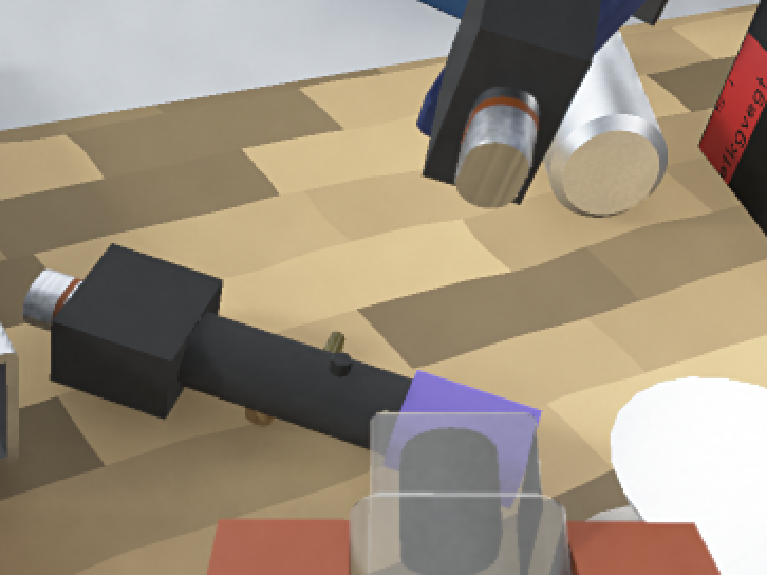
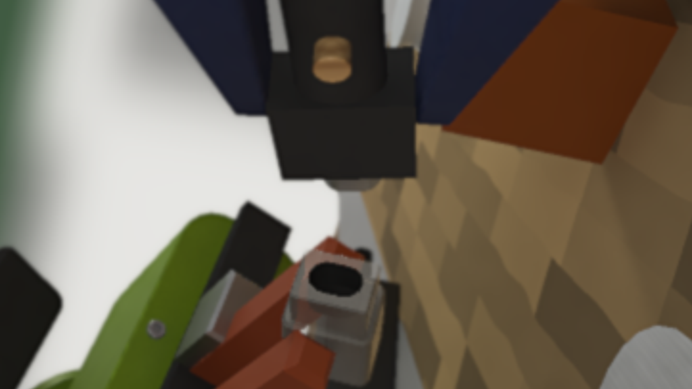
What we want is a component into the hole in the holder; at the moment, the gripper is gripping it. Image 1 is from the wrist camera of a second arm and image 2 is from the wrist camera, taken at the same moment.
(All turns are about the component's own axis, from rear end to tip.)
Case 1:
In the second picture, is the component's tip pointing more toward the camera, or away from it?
Away
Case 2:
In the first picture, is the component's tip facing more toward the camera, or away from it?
Toward
